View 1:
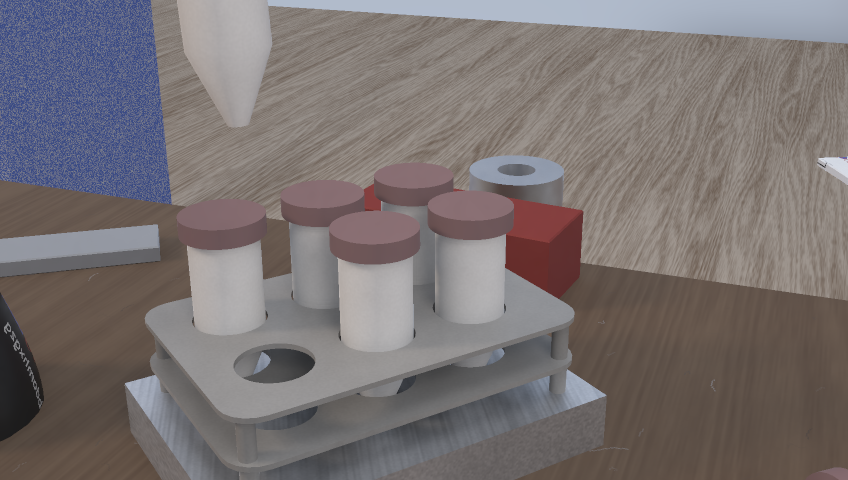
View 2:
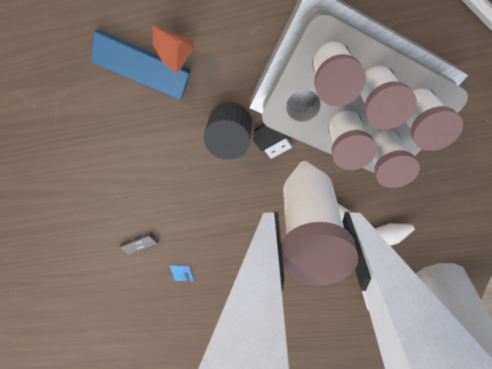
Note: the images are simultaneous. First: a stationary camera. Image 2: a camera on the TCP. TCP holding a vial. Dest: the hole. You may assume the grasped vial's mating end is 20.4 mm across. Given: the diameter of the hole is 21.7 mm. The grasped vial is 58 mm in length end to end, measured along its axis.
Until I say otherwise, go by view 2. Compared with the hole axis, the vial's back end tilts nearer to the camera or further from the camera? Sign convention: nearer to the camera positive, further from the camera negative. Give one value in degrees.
4
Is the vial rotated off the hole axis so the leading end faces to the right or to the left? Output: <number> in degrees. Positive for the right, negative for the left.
-1
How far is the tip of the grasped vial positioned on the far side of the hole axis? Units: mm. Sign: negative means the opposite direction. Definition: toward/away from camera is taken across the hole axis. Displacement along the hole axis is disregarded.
-3.2
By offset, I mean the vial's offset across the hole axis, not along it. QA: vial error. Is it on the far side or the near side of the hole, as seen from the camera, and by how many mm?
Near side, 3.2 mm
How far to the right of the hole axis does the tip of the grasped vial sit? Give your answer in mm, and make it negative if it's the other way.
-4.0
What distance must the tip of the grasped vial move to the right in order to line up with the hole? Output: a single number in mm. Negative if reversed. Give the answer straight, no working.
4.0
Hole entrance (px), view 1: (274, 362)
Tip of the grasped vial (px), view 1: (238, 124)
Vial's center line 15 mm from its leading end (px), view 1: (230, 62)
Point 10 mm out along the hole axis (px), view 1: (272, 329)
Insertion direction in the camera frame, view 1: [0.00, 0.92, 0.38]
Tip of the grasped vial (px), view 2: (304, 165)
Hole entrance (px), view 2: (303, 106)
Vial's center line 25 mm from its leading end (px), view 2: (309, 198)
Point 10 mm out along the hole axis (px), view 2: (304, 113)
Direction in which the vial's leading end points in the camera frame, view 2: [0.06, -0.59, 0.81]
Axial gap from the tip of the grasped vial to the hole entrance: 66.2 mm
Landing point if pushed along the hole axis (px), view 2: (296, 102)
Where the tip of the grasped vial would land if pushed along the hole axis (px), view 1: (256, 367)
